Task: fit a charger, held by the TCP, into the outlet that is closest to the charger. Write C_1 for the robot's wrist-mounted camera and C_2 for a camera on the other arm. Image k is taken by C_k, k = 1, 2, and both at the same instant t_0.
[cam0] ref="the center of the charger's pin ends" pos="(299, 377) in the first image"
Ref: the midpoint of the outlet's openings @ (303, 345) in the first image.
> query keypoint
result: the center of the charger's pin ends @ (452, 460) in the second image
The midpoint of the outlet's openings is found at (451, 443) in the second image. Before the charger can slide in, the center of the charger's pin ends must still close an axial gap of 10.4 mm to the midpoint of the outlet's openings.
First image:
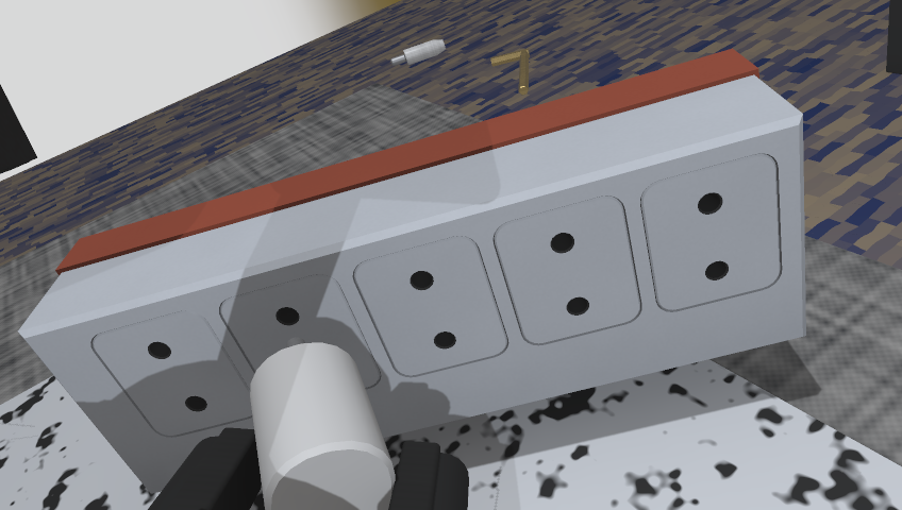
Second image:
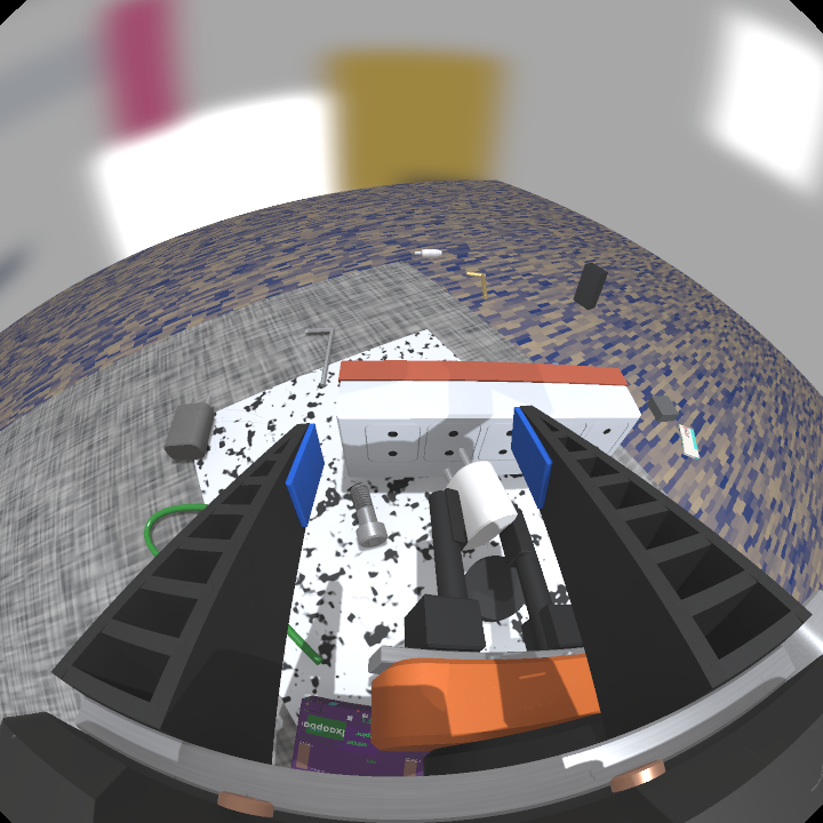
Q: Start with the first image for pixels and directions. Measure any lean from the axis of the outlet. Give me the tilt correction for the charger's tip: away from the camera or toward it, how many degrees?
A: Toward the camera, 9°
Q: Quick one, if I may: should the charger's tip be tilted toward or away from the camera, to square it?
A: Toward
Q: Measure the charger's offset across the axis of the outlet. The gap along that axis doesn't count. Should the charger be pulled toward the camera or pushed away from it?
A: pulled
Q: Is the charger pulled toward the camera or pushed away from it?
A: pushed
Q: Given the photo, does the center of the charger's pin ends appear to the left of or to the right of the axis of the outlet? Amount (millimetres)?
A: right, 0.6 mm
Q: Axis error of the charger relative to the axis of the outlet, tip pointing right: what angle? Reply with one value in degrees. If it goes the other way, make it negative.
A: -14
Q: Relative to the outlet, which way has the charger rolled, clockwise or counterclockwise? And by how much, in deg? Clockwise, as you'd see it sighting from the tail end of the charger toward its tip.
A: clockwise, 18°
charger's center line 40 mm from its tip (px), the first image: (329, 503)
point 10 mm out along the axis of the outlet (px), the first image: (297, 373)
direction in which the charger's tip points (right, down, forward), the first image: [-0.32, -0.44, 0.84]
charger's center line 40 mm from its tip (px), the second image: (482, 521)
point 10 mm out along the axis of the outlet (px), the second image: (453, 458)
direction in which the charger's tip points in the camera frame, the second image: [-0.32, -0.74, 0.60]
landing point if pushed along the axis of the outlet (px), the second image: (451, 444)
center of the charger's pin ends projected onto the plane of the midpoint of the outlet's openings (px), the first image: (304, 348)
